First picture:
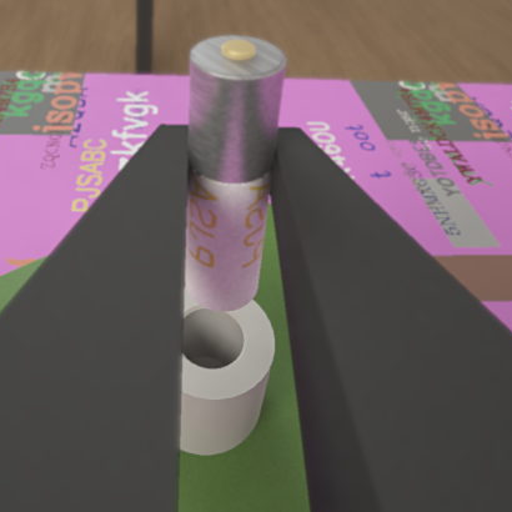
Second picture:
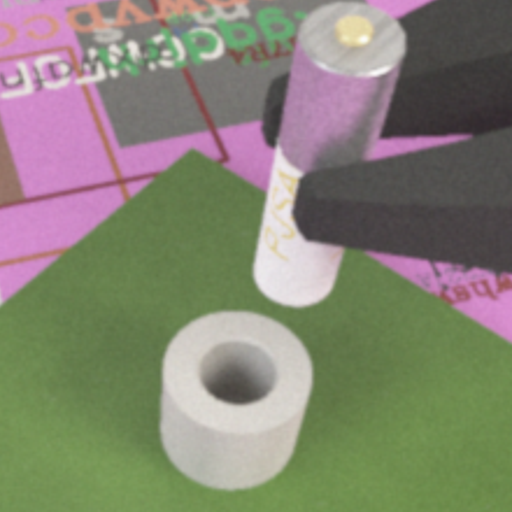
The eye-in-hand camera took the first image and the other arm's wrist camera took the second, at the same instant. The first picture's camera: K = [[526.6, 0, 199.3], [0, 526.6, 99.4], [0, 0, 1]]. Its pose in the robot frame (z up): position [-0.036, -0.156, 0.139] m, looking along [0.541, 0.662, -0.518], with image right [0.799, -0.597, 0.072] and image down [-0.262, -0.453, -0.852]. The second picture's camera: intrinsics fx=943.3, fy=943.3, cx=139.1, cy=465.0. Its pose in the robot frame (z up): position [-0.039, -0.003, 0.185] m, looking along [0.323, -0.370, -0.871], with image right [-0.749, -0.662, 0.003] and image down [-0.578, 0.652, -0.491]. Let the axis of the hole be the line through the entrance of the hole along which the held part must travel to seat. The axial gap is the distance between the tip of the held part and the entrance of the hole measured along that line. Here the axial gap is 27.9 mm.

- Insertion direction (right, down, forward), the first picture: [-0.07, 0.85, 0.52]
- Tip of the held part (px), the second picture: (293, 274)
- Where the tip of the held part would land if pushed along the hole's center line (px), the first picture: (209, 365)
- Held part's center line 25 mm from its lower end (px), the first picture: (228, 184)
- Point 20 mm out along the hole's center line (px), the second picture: (247, 308)
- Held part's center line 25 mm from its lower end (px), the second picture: (318, 173)

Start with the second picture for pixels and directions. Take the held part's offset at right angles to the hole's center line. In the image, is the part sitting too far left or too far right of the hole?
Right

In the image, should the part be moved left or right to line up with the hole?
Left
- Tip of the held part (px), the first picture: (221, 281)
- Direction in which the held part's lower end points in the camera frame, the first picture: [-0.03, 0.85, 0.52]

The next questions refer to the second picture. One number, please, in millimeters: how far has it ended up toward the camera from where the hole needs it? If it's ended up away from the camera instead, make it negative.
-2.8 mm

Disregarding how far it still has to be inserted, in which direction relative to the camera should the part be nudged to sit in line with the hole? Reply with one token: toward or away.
toward
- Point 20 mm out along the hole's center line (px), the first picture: (218, 277)

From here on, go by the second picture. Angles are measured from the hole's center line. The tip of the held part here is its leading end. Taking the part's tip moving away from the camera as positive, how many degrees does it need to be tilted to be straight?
-2°

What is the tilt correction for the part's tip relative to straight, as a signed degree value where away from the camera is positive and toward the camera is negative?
-2°
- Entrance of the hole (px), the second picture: (237, 370)
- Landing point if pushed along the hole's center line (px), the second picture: (274, 365)
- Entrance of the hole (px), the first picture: (210, 335)

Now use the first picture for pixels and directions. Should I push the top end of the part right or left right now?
Right

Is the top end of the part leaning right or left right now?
Left

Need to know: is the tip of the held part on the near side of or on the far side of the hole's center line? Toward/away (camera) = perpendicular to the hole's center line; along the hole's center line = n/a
Near side

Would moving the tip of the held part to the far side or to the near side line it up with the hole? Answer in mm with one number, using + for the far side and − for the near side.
7.6
